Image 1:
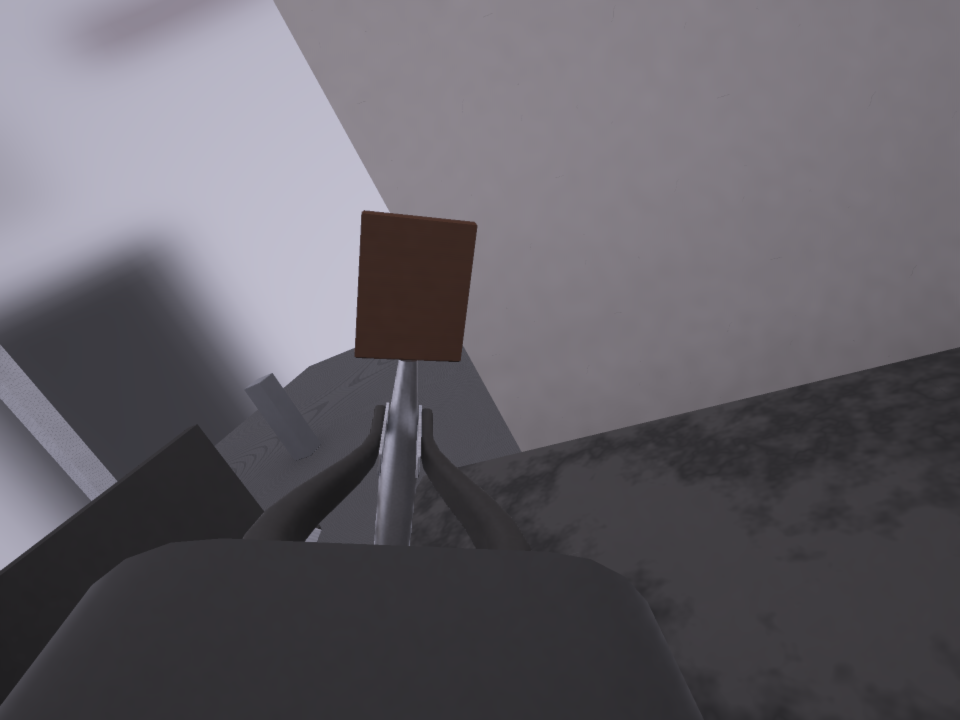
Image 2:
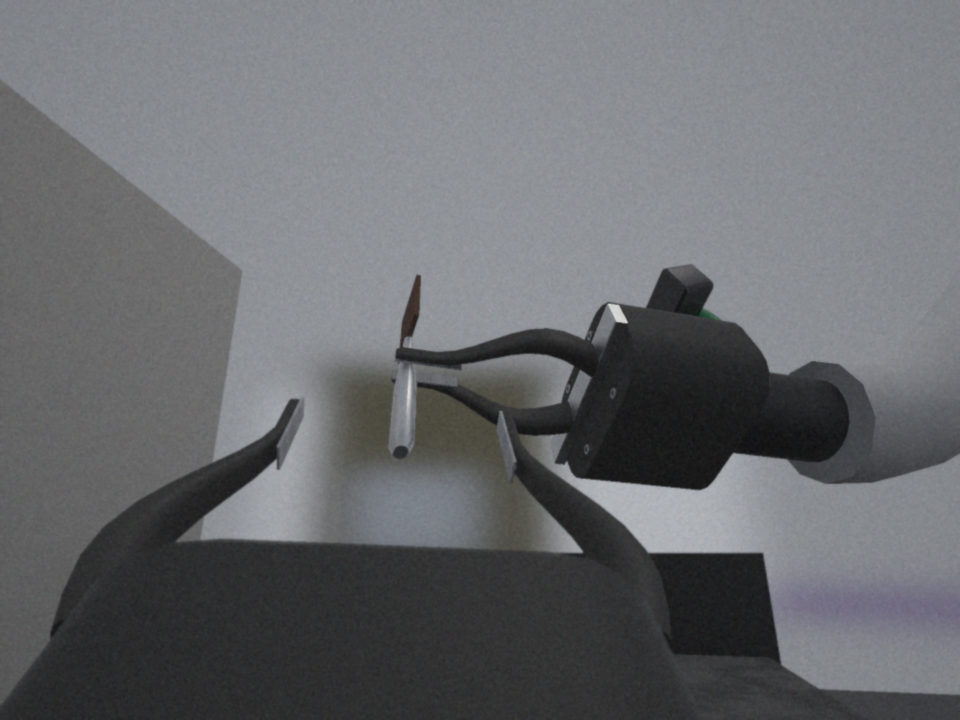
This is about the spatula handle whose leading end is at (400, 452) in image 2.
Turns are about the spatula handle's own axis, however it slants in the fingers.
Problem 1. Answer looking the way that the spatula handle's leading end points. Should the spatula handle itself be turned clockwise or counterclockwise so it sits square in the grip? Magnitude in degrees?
clockwise, 7 degrees

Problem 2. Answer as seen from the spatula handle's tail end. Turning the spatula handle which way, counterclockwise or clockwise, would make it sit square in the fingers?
clockwise

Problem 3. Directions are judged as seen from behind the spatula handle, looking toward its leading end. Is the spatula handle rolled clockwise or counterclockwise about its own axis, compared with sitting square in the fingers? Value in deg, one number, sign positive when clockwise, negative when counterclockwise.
-7
